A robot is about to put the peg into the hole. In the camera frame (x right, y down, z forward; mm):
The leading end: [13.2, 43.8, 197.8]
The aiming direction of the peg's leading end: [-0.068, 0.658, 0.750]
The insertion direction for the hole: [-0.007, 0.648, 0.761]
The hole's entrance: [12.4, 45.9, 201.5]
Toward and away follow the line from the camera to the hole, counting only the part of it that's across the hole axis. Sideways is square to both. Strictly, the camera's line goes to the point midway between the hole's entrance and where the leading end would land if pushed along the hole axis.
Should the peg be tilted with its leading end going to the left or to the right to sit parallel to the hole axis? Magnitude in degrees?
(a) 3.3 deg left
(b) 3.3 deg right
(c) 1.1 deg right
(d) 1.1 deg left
b
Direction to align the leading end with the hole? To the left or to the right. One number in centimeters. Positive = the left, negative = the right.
0.1
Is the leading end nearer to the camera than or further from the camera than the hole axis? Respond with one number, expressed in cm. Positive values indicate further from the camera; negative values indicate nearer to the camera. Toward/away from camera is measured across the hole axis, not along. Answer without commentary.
-0.1
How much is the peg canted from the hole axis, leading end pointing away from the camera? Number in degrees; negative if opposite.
-1.3
